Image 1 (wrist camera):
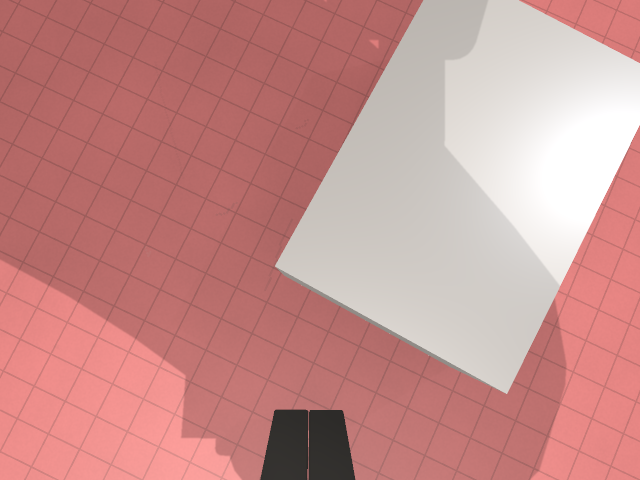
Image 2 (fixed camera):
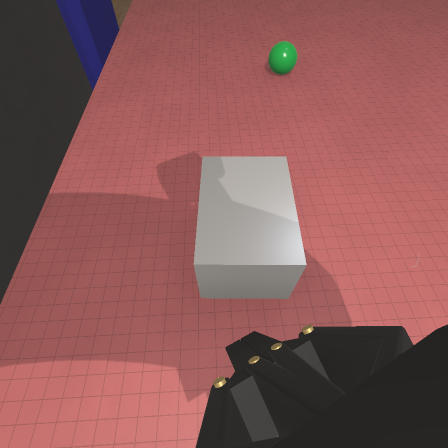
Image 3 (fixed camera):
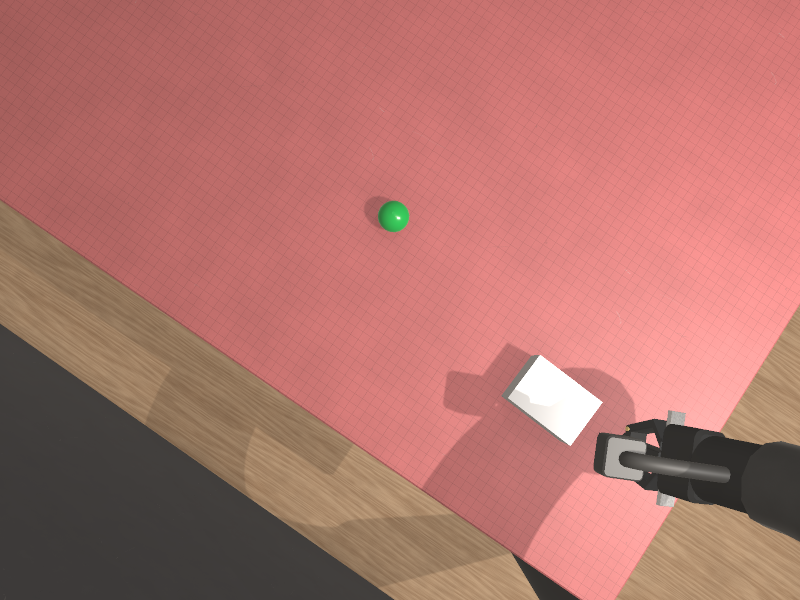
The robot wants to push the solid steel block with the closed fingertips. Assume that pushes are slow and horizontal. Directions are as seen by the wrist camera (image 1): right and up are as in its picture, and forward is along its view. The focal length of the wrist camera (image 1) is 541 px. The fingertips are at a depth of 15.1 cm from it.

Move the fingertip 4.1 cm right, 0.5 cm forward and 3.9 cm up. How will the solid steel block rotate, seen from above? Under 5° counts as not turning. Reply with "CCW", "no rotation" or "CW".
CCW
